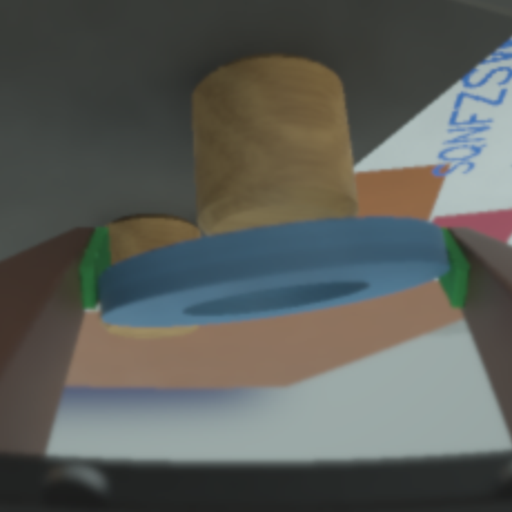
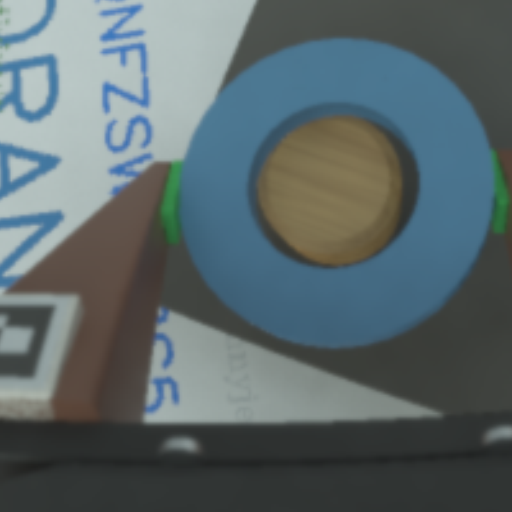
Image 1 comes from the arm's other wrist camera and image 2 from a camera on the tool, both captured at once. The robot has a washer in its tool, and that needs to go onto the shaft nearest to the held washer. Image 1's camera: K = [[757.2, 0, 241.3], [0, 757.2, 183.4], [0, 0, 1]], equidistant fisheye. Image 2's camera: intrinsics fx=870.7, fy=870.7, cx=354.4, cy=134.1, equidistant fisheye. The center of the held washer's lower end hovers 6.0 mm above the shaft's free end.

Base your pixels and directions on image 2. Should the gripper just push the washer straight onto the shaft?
Not yet. Tilt the washer's rear end 4° to the right and 7° toward the bottom of the picture, pivoting on its leading end. Move the washer 2 mm to the left and 3 mm toward the top of the picture. Then slide it straight on.
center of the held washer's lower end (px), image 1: (270, 261)
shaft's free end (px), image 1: (279, 230)
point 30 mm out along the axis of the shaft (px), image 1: (295, 427)
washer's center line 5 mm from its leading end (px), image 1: (275, 295)
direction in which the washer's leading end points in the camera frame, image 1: [-0.13, -0.95, 0.27]
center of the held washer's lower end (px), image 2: (337, 193)
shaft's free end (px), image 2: (328, 179)
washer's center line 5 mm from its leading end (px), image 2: (333, 184)
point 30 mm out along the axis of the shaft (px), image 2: (310, 139)
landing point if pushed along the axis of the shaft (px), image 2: (340, 199)
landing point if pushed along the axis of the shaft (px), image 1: (267, 223)
